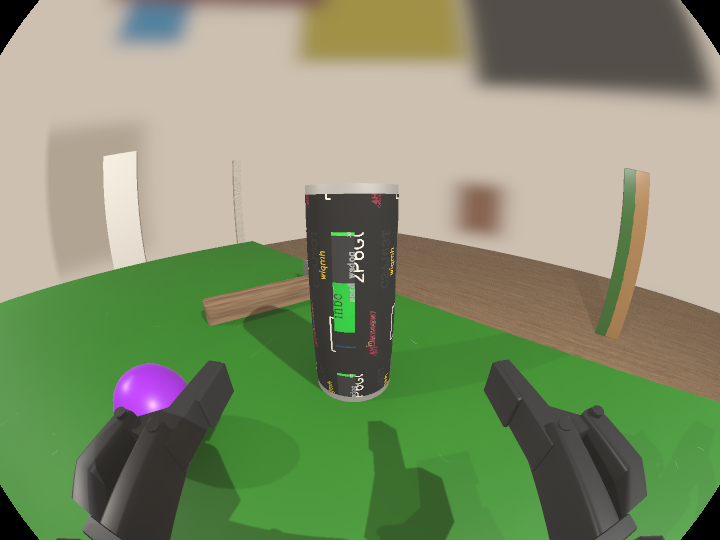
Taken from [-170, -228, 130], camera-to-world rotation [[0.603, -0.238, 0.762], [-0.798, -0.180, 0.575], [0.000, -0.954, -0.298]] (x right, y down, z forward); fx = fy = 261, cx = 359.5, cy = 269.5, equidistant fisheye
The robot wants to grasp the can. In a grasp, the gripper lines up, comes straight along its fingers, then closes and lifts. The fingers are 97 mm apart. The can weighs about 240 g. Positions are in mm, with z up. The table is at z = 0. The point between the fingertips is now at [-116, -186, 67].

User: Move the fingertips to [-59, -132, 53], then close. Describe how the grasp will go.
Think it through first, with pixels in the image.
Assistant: Open fingertips: [271, 315] and [420, 316]
Their height above the table: 53 mm
Way in: clear.
The fingers overlap it by 23 mm from their tips.
Width at the pads: 51 mm
Once gripped, the pads press on it about 10° from head-on.
Weight: about 240 g
Center of mass: [352, 294]
The pads can hold that.
Answer: It's held firmly, and lifts cleanly.
